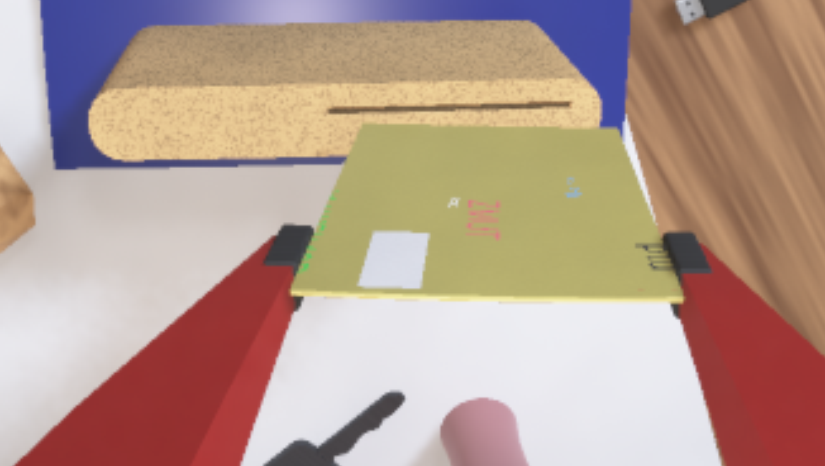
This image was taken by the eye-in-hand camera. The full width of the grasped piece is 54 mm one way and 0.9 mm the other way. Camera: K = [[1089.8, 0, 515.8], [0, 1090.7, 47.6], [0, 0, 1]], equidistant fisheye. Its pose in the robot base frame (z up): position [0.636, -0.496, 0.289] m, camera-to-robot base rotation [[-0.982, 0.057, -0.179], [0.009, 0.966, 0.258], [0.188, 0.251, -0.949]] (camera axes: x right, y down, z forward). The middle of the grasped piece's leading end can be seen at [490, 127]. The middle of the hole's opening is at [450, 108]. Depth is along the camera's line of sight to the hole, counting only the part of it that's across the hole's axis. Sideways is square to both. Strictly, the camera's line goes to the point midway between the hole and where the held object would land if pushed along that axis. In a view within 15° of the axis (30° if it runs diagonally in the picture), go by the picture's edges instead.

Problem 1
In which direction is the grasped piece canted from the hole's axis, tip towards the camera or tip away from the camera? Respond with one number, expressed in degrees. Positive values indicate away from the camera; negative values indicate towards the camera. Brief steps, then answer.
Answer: Tip at [490, 127]
50 mm back along its center line: [488, 209]
If it were straight, that would be at [539, 222]
The difference has a component of 32.1 px towards the camera
At about 5.37 px/mm, that's 32.1 / 5.37 = 6.0 mm
Its rear end leans asin(6.0 / 50) = 7° that way, so its tip points away from the camera
=> 7
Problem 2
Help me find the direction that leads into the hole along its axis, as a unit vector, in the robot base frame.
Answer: [0.00, 0.00, -1.00]
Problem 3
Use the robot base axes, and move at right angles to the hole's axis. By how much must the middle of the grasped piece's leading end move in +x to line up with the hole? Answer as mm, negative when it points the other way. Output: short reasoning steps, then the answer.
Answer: Move right ≈ -5.9 mm, along [-0.92, -0.39, 0.00]
Move away from the camera ≈ -3.0 mm, along [-0.39, 0.92, 0.00]
x: -5.9 × -0.92 + -3.0 × -0.39 = 6.6 mm
=> 6.6
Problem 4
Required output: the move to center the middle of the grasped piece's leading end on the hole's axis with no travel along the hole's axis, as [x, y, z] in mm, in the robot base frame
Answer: [6.6, -0.5, 0.0]
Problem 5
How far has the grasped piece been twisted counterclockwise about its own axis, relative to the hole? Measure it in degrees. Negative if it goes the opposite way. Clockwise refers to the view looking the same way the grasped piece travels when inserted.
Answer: 0
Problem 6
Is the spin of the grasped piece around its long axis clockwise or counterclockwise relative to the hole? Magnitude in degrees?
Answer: 0°
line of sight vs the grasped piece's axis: 16°
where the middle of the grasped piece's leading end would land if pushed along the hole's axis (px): [480, 108]
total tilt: 10°
